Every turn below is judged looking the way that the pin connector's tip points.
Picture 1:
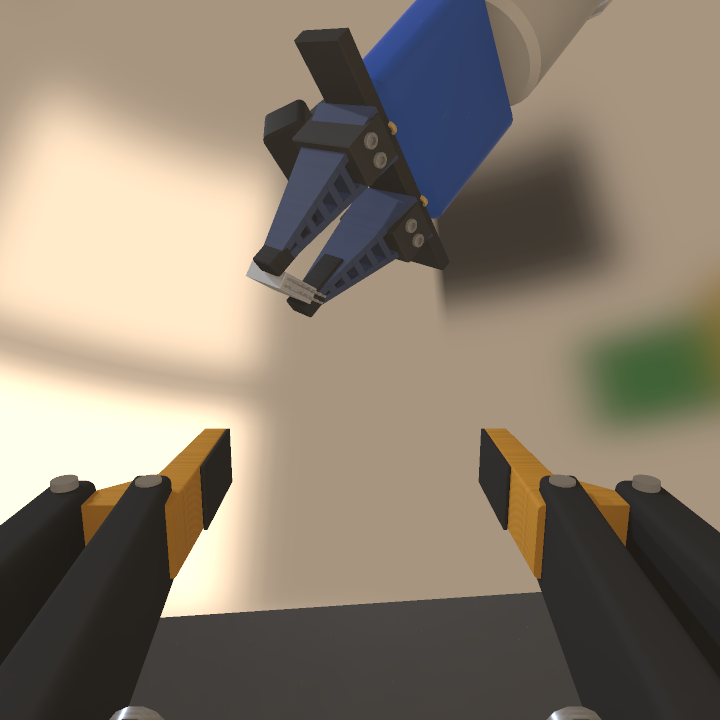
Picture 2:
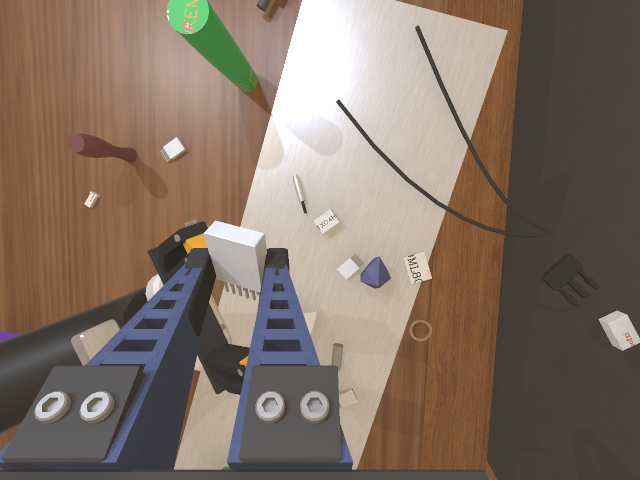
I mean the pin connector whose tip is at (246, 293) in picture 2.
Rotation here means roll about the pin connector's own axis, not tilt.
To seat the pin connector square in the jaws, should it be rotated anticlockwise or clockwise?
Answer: Anticlockwise

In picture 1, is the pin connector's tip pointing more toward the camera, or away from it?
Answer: Toward
